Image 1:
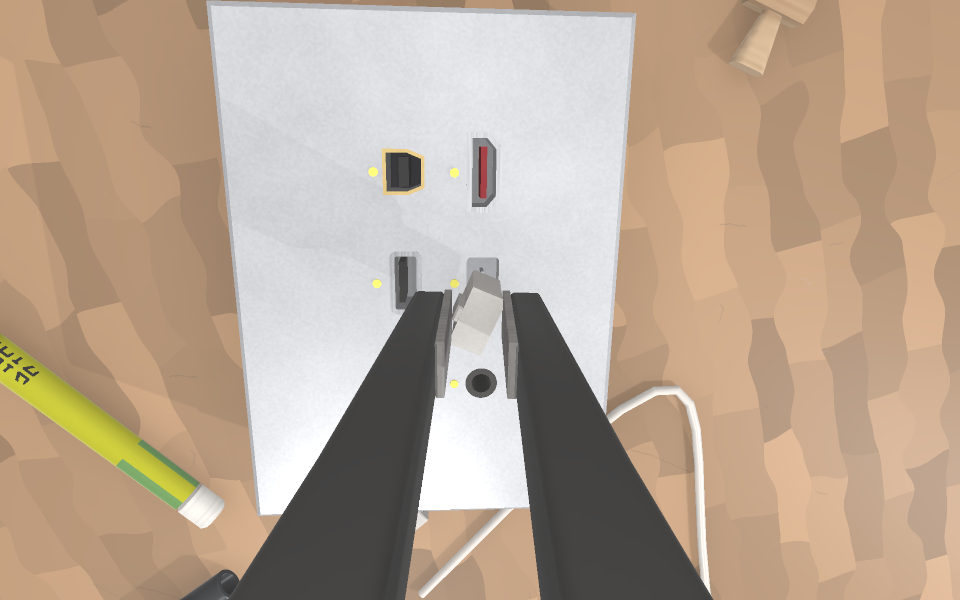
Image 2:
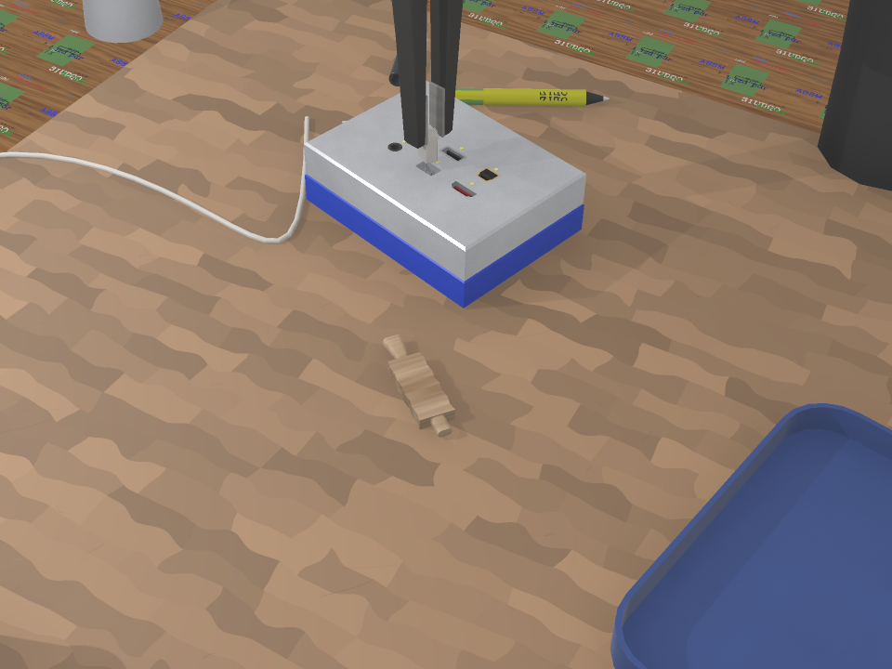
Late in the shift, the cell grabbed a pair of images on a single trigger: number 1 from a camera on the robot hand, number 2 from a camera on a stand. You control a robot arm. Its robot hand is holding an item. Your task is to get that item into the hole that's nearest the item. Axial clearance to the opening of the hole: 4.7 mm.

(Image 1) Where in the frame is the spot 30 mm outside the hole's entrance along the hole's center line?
(494,321)
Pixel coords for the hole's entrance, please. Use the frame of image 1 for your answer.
(482,283)
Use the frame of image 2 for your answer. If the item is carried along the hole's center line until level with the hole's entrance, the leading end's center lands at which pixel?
(427,165)
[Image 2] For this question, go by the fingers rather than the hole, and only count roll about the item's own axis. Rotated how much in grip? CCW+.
-23°
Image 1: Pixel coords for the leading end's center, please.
(477,297)
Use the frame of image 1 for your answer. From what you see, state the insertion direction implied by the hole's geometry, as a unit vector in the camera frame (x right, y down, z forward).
[-0.06, -0.26, 0.96]
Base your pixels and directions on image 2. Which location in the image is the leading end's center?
(427,157)
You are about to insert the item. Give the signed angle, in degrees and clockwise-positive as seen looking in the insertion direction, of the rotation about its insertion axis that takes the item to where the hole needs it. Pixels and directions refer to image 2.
-23°
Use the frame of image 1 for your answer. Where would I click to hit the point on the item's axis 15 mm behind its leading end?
(477,321)
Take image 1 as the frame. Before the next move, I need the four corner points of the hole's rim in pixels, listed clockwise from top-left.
(466,257), (499,257), (498,308), (466,308)
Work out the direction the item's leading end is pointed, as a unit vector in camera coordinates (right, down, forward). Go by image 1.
[0.00, -0.33, 0.95]
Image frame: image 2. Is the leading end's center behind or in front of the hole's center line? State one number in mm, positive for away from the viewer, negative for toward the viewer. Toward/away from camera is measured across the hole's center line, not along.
2.5
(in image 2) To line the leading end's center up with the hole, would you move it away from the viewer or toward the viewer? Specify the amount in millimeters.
Toward, 2.5 mm
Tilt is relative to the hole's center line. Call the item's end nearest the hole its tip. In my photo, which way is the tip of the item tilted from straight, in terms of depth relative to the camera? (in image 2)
Toward the camera
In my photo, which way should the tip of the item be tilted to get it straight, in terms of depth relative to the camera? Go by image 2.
Away from the camera
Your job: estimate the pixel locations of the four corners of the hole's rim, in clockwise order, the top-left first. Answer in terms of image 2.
(414,165), (425,159), (441,170), (431,176)
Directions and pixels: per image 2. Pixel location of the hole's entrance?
(428,168)
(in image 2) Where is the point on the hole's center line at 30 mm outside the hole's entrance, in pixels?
(428,118)
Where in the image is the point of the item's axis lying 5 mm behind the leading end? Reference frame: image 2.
(427,148)
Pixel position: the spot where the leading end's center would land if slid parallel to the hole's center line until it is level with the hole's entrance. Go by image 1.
(476,292)
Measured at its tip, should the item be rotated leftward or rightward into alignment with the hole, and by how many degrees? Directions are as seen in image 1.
Leftward, 4°
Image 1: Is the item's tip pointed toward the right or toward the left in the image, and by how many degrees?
Toward the right, 4°
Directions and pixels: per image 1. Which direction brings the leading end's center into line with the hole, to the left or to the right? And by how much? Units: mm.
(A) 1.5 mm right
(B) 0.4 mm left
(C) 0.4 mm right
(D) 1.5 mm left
A
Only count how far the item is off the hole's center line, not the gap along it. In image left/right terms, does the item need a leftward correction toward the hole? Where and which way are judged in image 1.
No
